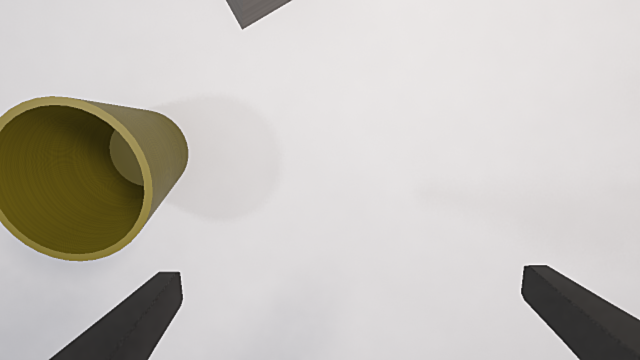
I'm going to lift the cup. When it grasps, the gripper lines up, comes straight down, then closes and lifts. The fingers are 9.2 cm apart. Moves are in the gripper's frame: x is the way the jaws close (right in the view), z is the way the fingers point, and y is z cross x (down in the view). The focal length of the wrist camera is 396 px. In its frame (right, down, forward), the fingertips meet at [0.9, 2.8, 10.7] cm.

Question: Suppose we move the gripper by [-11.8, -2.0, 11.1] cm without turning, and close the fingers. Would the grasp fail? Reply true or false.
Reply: false

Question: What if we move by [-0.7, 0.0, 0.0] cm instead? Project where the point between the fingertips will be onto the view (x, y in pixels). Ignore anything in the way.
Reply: [326, 283]

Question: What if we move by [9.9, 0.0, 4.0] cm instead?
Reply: [612, 225]
